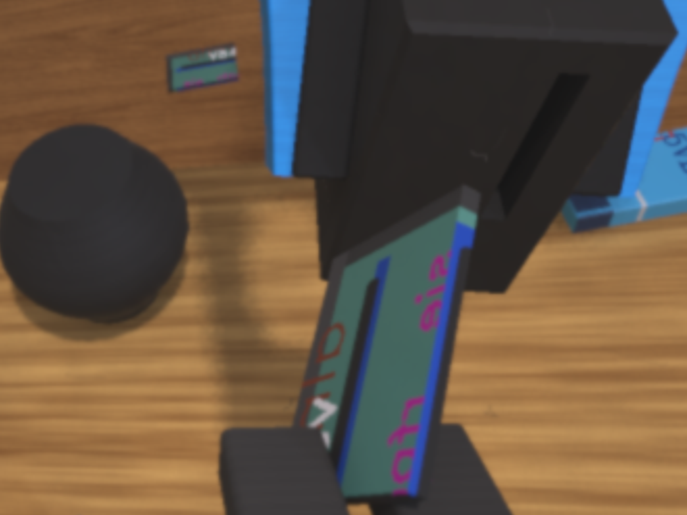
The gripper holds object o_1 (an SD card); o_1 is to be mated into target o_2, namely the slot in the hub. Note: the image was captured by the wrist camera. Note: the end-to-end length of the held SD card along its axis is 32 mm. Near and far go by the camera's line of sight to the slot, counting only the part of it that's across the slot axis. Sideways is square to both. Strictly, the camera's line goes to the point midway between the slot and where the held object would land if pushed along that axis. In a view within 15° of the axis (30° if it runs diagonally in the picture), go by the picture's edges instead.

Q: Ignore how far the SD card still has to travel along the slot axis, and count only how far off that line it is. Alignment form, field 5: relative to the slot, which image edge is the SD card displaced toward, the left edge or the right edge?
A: Left edge

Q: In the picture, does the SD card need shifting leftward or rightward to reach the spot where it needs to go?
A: It needs shifting rightward.

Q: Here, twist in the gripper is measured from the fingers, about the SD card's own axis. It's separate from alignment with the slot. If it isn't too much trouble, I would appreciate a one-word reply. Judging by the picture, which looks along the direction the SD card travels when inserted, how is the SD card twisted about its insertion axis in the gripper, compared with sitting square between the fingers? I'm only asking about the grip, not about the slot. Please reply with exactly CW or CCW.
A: CW

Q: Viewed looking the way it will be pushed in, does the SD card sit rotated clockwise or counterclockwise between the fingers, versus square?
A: clockwise

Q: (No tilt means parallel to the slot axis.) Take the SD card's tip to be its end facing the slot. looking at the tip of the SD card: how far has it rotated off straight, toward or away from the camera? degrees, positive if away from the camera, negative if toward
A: -4°

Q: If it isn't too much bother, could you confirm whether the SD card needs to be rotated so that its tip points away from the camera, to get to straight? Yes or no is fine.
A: Yes

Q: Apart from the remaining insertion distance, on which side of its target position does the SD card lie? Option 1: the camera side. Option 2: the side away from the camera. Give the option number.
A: 1

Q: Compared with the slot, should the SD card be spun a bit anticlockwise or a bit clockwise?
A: anticlockwise

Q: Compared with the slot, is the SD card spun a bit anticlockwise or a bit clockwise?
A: clockwise

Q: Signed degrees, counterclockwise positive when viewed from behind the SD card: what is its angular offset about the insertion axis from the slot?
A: -22

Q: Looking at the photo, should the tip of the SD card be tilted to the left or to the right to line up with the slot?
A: To the left.

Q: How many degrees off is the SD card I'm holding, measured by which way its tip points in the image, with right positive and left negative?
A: 16°

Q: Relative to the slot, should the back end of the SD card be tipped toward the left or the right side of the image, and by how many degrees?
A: Toward the right side, 16 degrees
